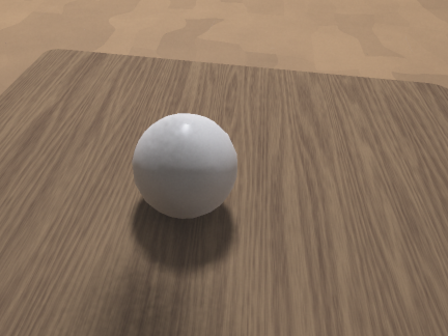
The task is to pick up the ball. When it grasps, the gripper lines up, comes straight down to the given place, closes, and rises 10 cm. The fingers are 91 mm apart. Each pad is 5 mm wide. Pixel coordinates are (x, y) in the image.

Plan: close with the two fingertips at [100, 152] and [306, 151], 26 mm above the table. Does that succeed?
Yes.
